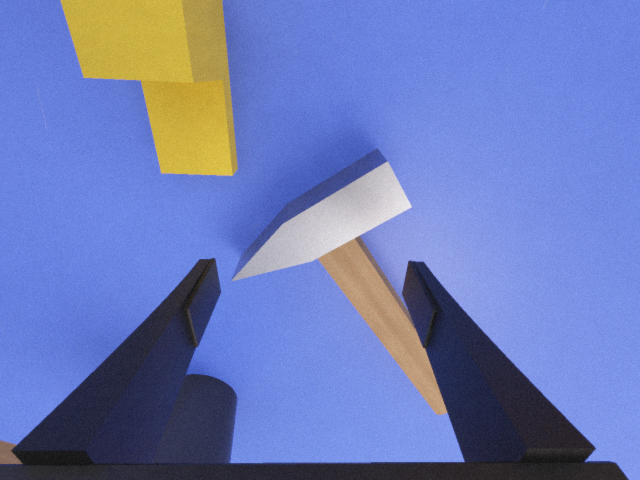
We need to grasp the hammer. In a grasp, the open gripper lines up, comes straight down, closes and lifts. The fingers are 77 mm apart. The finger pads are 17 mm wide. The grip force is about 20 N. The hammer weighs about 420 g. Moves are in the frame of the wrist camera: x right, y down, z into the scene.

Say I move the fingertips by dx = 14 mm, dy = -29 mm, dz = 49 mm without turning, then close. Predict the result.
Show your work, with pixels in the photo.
Open fingertips: (271, 213) and (405, 215)
Their height above the table: -5 mm
Way in: a finger hits the hammer at (263, 245).
Answer: A finger hits the hammer on the way in.

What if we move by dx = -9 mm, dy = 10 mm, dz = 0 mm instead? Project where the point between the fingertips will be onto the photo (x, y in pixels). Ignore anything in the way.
(290, 299)

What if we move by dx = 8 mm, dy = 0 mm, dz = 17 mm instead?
(330, 271)
